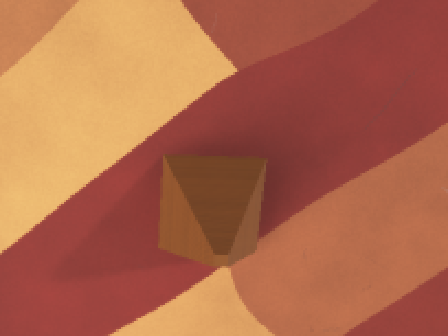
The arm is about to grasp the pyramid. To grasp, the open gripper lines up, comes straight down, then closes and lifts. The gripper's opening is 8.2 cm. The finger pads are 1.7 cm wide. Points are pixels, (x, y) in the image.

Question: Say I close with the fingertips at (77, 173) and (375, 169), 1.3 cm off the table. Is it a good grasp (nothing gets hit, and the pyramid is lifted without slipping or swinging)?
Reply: Yes.
